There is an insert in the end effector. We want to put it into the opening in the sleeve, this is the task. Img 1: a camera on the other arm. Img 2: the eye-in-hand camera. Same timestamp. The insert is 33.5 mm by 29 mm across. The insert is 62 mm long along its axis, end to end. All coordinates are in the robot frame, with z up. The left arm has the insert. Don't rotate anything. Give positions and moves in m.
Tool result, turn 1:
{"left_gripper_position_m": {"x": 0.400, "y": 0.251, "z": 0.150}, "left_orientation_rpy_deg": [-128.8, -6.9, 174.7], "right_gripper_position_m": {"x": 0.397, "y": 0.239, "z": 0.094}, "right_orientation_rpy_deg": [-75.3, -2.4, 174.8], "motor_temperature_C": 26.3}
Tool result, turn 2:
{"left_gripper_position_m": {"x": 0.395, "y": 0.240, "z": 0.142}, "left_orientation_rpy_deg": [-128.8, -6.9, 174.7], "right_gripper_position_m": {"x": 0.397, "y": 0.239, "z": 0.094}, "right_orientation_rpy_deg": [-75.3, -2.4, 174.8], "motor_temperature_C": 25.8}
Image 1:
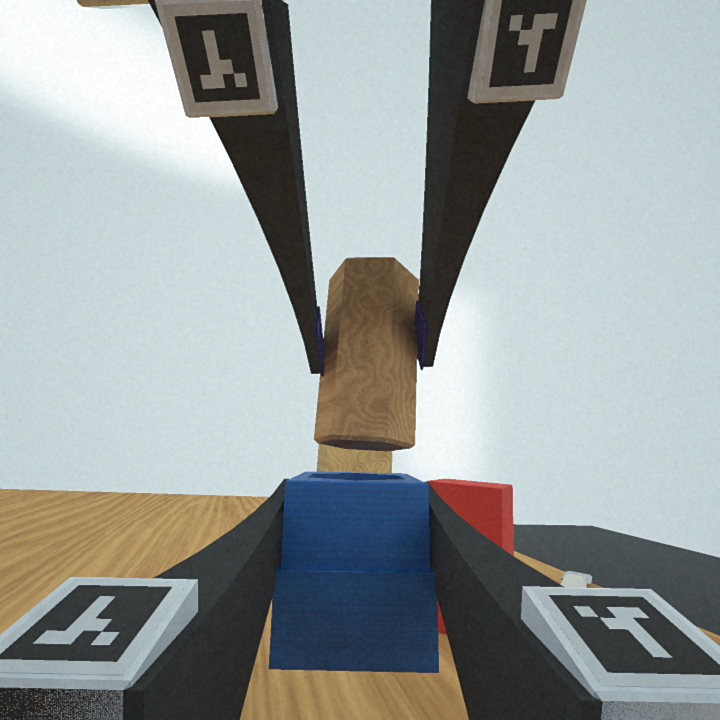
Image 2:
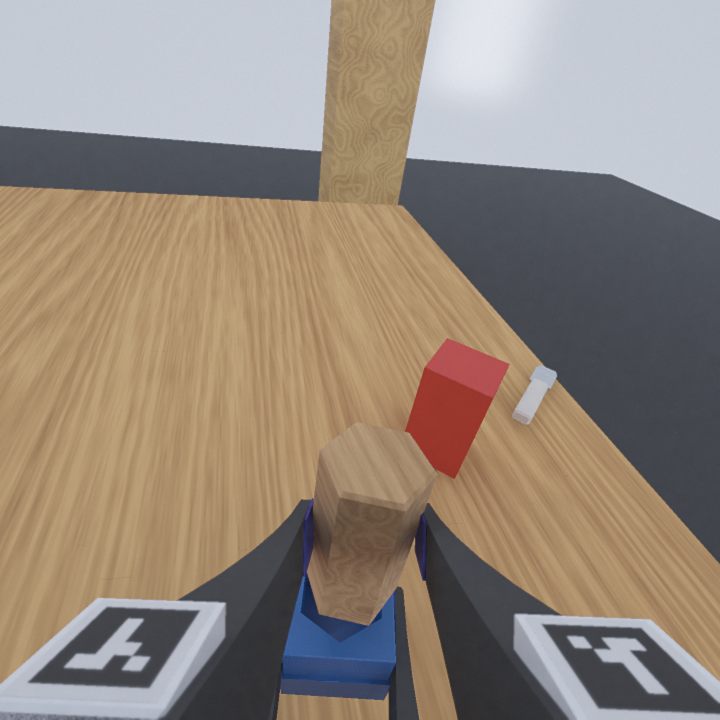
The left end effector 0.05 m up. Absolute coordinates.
{"x": 0.395, "y": 0.240, "z": 0.192}
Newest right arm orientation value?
[-75.3, -2.4, 174.8]
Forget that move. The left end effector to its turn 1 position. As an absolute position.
{"x": 0.400, "y": 0.251, "z": 0.150}
